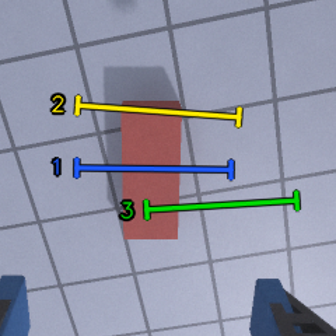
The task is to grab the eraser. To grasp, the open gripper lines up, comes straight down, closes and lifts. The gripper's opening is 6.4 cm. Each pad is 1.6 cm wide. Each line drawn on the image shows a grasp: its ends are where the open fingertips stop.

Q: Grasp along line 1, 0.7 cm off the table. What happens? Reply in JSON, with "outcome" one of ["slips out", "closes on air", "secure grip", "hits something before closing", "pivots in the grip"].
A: {"outcome": "secure grip"}
